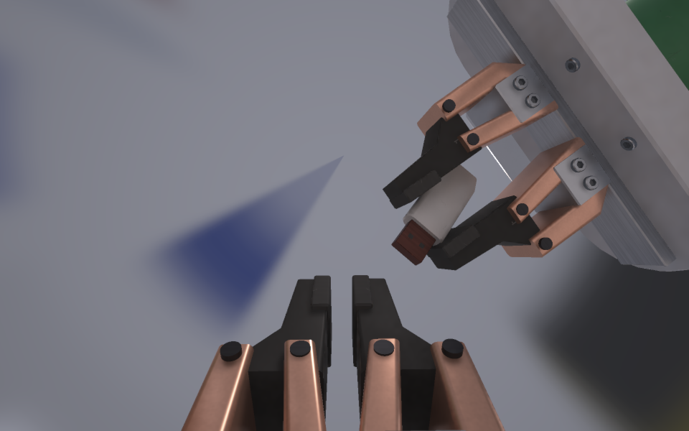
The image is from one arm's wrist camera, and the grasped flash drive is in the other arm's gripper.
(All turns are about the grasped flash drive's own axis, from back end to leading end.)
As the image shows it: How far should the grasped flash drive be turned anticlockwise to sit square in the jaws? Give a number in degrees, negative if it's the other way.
-7.4
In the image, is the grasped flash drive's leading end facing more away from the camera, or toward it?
Toward
